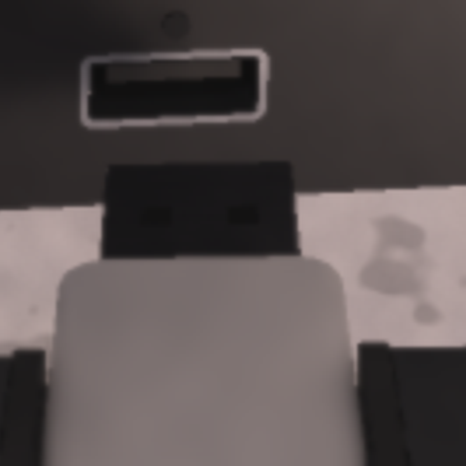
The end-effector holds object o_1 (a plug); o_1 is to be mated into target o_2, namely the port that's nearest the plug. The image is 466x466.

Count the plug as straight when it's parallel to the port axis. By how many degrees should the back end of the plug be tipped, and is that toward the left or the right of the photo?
6°, toward the right.

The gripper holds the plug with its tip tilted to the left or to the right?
The tip is tilted to the right.

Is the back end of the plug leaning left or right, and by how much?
Left, 6°

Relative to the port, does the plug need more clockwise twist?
Yes.
